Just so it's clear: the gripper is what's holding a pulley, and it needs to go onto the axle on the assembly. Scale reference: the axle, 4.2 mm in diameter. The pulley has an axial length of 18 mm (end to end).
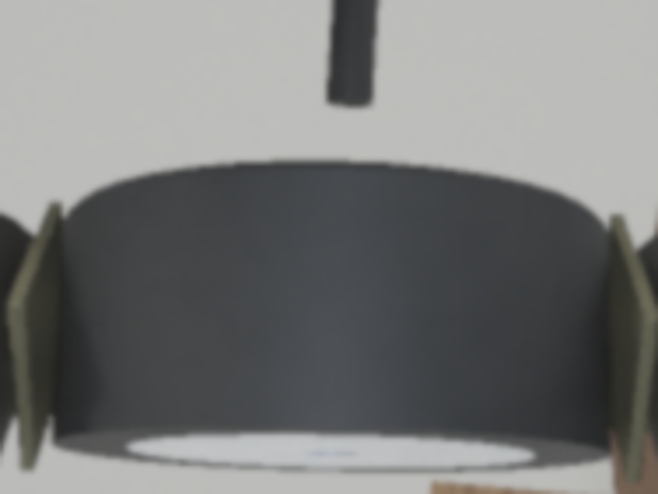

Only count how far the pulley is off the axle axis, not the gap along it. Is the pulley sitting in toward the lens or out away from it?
in
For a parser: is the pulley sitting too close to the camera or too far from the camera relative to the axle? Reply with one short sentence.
It is too close to the camera.
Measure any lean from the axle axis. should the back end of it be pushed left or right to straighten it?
left
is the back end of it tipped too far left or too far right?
right
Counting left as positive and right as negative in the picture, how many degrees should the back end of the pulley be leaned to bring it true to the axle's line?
2.1°
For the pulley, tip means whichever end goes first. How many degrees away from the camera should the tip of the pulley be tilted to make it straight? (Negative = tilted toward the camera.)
-5.5°
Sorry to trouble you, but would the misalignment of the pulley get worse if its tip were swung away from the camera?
Yes
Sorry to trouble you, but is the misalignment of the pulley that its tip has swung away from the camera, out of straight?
Yes
